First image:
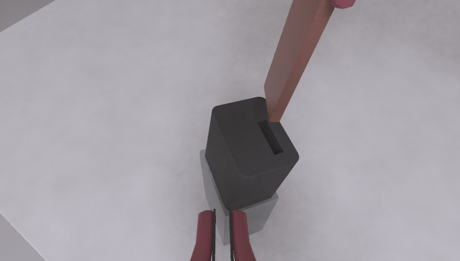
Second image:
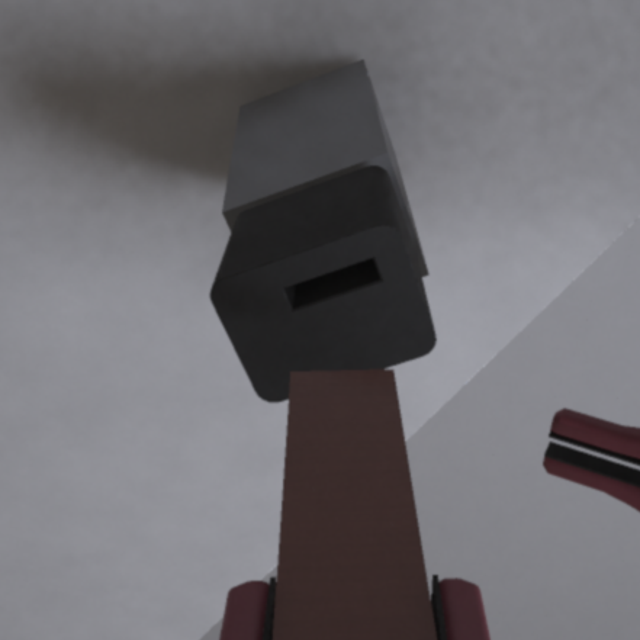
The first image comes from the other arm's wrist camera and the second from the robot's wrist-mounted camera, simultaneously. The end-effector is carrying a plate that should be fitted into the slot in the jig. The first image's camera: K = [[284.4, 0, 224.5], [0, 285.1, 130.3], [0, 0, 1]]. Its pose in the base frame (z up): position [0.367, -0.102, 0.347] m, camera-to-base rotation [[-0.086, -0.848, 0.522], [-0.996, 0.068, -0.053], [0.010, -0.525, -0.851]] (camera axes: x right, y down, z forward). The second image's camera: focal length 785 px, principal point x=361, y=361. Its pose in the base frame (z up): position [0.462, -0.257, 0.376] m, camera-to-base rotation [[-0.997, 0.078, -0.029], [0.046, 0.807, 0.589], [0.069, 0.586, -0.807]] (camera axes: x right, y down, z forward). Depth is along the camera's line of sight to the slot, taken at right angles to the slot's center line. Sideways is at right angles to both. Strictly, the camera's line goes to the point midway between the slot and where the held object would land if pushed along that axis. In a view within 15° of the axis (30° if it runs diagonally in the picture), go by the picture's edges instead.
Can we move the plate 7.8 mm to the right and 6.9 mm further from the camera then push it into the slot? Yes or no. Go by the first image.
No. Twist the plate 19 degrees anticlockwise, as seen from its back end. Then make that move, and guide it straight in.
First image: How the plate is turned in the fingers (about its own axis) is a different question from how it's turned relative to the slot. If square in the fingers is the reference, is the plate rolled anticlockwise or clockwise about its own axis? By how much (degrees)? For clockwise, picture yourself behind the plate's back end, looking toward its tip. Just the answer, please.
0 degrees
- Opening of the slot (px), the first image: x=270, y=136
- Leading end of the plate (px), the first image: x=271, y=103
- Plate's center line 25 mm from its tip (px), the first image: x=284, y=71
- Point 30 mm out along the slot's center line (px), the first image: x=283, y=108
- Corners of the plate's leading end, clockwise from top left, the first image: x=263, y=85, x=272, y=86, x=279, y=122, x=268, y=122
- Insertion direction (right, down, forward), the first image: [-0.13, 0.56, 0.82]
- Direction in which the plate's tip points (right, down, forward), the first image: [-0.12, 0.55, 0.83]
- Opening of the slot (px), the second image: x=332, y=284
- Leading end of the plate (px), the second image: x=342, y=379
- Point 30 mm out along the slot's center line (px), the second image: x=331, y=331
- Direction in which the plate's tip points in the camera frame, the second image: [-0.04, -0.49, 0.87]
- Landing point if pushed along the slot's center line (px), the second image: x=341, y=316
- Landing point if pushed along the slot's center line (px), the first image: x=256, y=138
